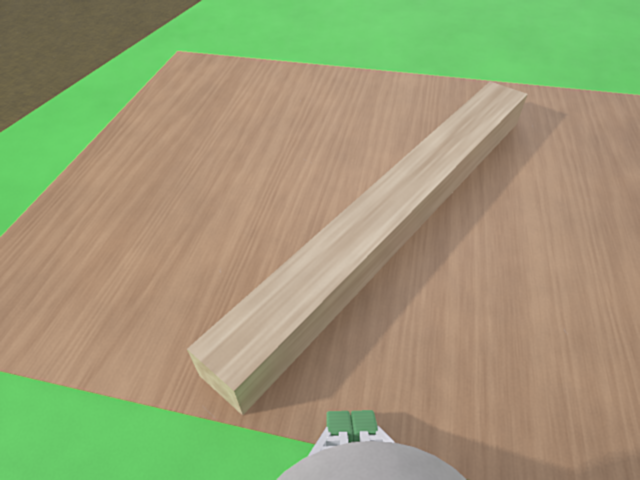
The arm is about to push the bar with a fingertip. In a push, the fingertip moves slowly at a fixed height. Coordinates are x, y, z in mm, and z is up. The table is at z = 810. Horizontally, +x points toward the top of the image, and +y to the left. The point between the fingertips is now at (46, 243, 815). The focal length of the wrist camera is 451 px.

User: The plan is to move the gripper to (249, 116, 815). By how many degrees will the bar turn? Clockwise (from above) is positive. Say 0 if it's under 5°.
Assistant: 0

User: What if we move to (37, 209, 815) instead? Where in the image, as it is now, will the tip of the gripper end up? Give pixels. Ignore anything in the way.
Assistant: (450, 447)

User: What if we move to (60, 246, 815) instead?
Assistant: (341, 384)

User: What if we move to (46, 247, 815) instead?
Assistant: (339, 419)

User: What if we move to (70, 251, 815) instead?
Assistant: (326, 360)
